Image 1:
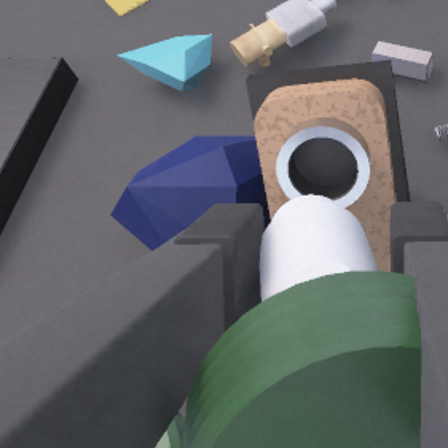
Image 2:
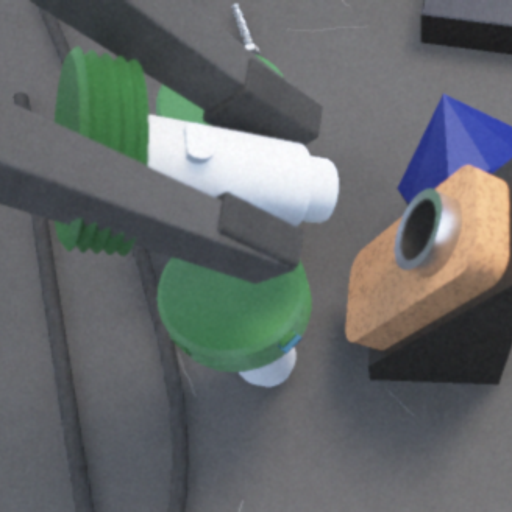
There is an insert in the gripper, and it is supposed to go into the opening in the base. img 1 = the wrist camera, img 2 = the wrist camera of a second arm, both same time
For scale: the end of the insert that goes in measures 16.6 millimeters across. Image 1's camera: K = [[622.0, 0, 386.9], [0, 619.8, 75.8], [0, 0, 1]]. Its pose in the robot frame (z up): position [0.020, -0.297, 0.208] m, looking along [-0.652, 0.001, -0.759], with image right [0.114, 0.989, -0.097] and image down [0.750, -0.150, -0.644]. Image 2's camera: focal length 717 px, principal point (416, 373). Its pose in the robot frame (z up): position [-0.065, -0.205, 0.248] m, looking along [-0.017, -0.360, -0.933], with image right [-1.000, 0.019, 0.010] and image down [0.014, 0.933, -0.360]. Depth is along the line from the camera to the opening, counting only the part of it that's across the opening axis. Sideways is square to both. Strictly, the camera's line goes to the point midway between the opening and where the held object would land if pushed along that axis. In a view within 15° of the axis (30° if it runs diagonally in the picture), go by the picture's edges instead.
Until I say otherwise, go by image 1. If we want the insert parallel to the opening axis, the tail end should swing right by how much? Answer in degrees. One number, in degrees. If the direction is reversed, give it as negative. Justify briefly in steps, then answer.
Leading end at (308, 228)
50 mm back along its center line: (347, 407)
If it were straight, that would be at (262, 413)
The difference has a component of 81.1 px right
At about 7.22 px/mm, that's 81.1 / 7.22 = 11.2 mm
Its tail end leans asin(11.2 / 50) = 13° that way, so its leading end points left
Final answer: -13
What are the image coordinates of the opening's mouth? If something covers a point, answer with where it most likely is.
(322, 170)
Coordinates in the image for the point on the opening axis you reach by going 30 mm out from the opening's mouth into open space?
(308, 228)
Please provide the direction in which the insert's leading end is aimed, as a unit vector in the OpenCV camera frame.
[-0.23, -0.27, 0.94]
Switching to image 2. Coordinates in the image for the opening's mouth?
(417, 229)
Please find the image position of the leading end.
(324, 191)
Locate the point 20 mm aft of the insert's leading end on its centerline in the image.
(251, 180)
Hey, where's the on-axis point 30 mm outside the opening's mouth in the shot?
(323, 192)
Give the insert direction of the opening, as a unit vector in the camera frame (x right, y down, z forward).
[0.83, 0.23, 0.51]
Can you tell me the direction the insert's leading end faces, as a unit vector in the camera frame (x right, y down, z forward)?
[0.83, 0.00, 0.56]
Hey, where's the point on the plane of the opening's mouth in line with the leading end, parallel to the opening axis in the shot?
(417, 229)
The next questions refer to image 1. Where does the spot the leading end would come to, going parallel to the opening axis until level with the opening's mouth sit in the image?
(322, 169)
